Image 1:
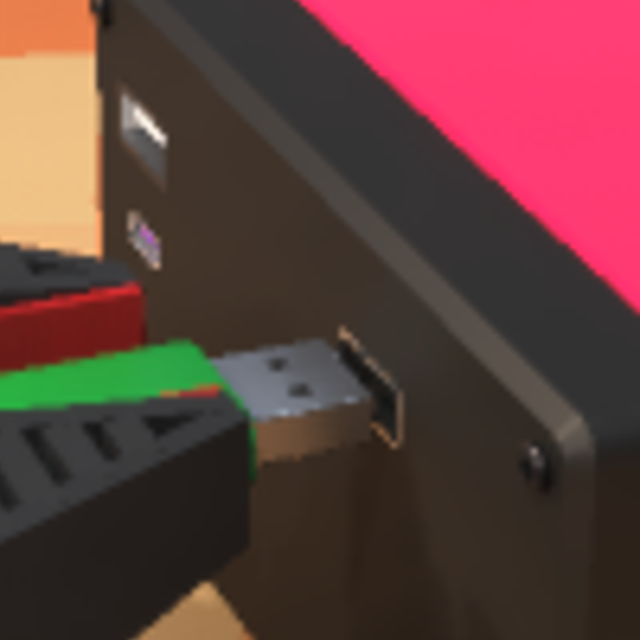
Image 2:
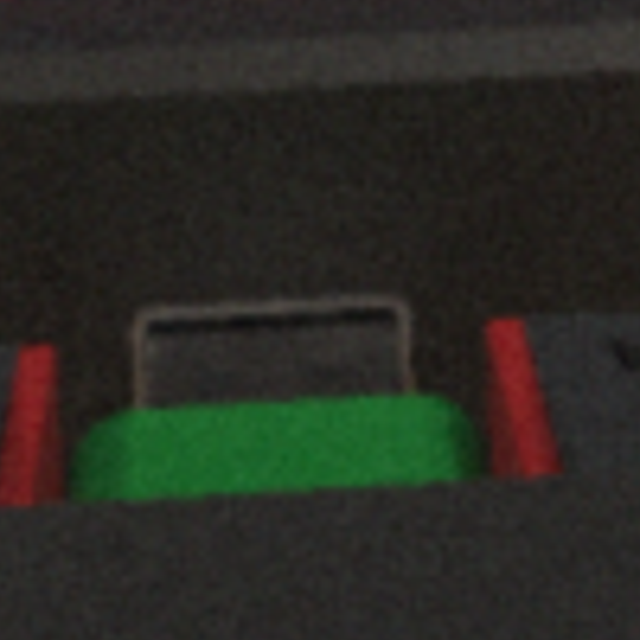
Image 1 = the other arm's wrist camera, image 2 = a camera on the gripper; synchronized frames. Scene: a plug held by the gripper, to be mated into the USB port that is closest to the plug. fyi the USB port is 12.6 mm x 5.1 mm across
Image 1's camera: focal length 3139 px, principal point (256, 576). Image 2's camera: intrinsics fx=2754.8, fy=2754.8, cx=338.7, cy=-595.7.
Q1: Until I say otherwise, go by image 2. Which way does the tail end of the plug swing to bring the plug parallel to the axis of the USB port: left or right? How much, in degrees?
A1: 0°
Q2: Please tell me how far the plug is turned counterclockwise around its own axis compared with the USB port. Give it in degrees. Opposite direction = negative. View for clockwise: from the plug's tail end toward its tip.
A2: 0
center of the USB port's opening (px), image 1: (368, 387)
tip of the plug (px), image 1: (348, 389)
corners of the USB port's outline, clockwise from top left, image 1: (341, 331), (398, 394), (396, 445), (340, 381)
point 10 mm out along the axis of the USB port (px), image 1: (264, 407)
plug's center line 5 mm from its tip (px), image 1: (295, 399)
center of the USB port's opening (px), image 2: (272, 363)
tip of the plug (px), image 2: (273, 373)
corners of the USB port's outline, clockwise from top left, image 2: (142, 319), (398, 305), (402, 406), (146, 420)
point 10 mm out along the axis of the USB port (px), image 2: (276, 451)
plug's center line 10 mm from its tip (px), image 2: (277, 464)
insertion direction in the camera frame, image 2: [-0.04, -0.05, 1.00]
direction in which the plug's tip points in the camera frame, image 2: [-0.04, -0.05, 1.00]
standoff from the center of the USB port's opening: 2.0 mm
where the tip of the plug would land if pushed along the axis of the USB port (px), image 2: (272, 357)
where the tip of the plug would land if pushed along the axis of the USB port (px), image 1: (368, 385)
